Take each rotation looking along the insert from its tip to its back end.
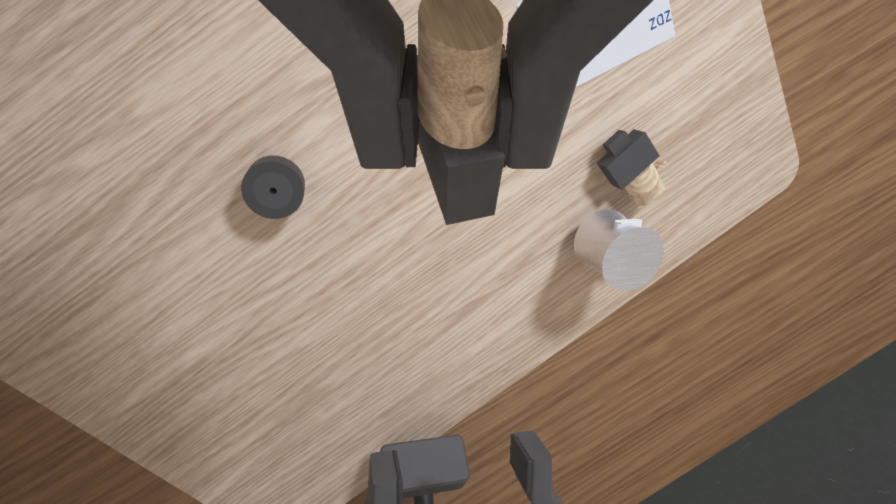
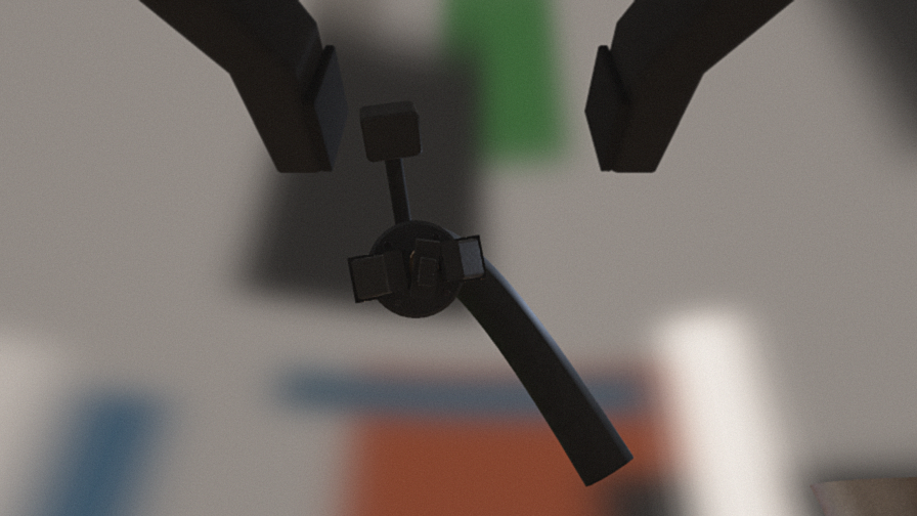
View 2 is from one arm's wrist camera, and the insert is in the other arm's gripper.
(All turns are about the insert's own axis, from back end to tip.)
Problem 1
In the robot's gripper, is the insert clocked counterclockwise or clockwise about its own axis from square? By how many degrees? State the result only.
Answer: Clockwise, 16.2 deg
